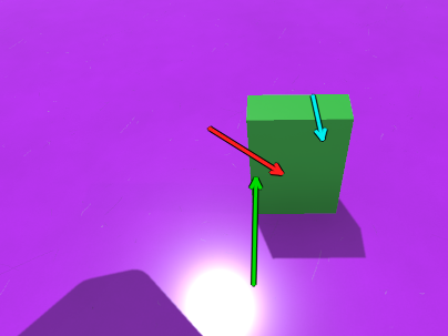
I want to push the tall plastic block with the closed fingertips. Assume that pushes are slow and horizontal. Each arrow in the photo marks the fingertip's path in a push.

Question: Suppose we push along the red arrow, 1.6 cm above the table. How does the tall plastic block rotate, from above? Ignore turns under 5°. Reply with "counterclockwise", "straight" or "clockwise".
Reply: counterclockwise
